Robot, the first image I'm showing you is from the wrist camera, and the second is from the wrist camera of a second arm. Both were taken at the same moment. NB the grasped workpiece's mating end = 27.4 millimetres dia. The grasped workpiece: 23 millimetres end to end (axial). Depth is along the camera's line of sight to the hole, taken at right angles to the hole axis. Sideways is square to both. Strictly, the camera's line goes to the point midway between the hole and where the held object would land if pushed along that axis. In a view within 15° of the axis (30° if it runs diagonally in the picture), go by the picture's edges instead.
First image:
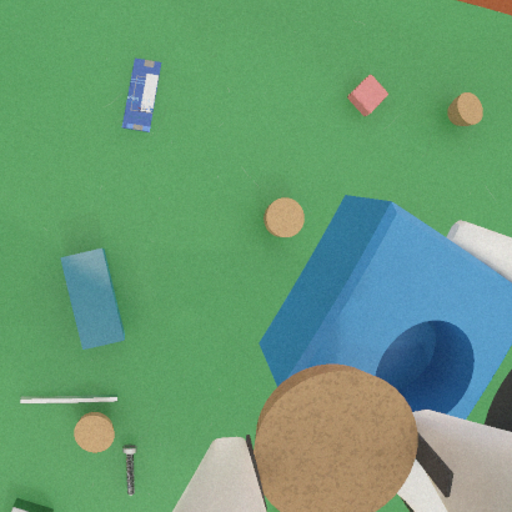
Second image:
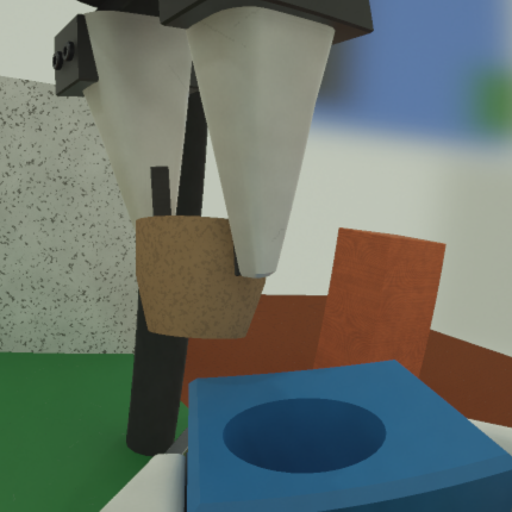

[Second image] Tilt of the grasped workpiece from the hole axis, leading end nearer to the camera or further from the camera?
Nearer
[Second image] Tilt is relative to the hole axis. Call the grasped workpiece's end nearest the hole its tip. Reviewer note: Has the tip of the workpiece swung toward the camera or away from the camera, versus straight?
The tip has swung 11° toward the camera.
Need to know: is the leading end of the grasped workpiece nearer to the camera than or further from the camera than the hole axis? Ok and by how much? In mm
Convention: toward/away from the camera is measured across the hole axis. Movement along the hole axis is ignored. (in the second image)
Further, 23.6 mm
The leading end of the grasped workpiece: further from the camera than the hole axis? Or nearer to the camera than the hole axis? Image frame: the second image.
Further
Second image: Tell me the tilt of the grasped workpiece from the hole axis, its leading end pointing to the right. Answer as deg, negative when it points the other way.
-6
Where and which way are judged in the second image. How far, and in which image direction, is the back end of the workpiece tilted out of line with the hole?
6° to the right
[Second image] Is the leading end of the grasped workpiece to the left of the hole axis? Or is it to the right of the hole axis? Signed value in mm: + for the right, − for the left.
-19.9
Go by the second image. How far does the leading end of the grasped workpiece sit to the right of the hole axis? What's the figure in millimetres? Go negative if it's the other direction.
-19.9
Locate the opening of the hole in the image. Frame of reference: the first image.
(426, 375)
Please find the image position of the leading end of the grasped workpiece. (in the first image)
(317, 417)
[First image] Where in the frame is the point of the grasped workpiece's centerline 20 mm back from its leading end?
(335, 447)
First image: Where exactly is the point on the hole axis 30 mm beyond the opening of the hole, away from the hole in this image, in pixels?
(487, 428)
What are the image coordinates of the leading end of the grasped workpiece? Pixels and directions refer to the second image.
(196, 333)
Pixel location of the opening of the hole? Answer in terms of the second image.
(304, 430)
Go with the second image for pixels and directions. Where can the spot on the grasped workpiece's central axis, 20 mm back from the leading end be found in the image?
(203, 238)
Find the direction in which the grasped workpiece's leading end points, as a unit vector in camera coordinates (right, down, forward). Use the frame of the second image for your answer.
[-0.07, 0.99, -0.12]
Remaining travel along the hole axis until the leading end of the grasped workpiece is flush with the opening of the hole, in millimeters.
11.7 mm
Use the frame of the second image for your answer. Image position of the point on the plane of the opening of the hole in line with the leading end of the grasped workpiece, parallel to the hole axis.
(199, 384)
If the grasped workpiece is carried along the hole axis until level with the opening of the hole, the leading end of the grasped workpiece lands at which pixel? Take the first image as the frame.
(306, 395)
